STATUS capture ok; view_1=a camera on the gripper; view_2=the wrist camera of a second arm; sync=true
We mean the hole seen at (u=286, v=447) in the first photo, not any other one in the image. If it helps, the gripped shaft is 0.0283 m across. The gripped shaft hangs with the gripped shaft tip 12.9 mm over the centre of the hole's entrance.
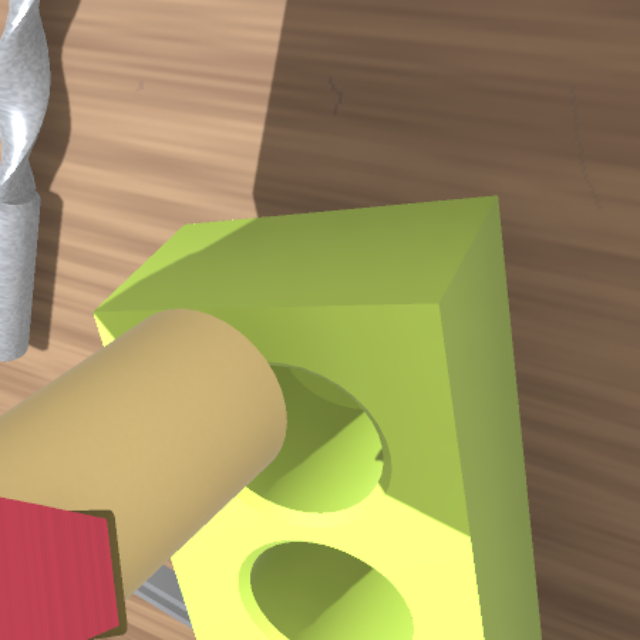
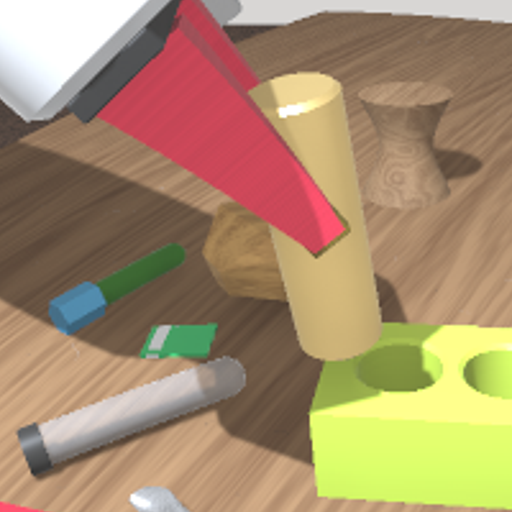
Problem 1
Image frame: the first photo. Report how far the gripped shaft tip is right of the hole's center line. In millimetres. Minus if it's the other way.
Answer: -15.1
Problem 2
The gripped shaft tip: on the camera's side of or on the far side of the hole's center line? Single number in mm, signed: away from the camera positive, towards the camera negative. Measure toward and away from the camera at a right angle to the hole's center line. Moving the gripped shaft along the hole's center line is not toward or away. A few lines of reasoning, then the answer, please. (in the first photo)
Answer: The first photo: tip at x=206, y=390, hole at x=286, y=447
The second photo: tip at x=341, y=336, hole at x=400, y=363
Let g be the gap along the axis, d the offset away from the first photo's camera, and s the offset to the right in the first photo
s ≈ -15.1 mm
In the first photo it looks -1.3 mm out along the axis: 0.67 g + 0.74 d + 0.05 s = -1.3
In the second photo it looks 9.6 mm out along the axis: 0.82 g - 0.41 d + 0.4 s = 9.6
Solving: g = 12.9 mm, d = -12.4 mm
Final answer: -12.4
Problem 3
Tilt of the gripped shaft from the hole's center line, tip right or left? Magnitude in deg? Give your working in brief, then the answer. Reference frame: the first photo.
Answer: Tip at x=206, y=390
30 mm back along its center line: x=80, y=490
If it were straight, that would be at x=110, y=512
The difference has a component of 37.0 px left
At about 7.7 px/mm, that's 37.0 / 7.7 = 4.8 mm
Its tail end leans asin(4.8 / 30) = 9° that way, so its tip points right
Final answer: 9° right
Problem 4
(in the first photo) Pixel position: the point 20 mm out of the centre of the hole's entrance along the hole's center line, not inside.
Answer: x=238, y=522
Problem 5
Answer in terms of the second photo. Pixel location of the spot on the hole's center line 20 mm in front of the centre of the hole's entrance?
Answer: x=399, y=314
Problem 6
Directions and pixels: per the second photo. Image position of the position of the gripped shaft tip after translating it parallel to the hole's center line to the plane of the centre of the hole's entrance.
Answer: x=343, y=367
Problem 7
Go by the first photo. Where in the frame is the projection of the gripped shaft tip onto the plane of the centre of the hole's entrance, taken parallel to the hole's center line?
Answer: x=240, y=347
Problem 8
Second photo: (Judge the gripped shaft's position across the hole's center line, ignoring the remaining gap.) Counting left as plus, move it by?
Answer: -19.6 mm
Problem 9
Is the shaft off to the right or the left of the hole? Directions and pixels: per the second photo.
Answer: It's off to the left.
